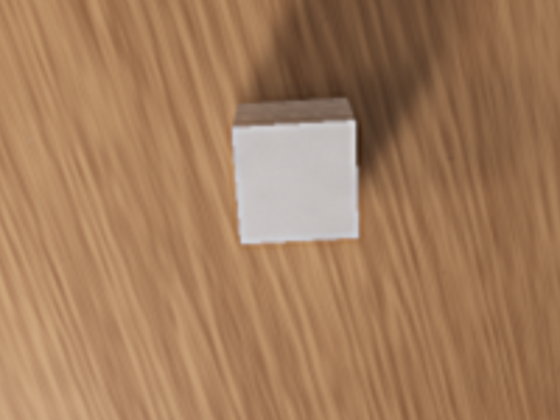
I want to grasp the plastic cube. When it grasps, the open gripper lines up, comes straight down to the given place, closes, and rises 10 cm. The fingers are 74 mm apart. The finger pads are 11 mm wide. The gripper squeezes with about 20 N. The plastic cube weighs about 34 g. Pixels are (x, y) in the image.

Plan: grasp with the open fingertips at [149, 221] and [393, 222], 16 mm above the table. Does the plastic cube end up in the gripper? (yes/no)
yes
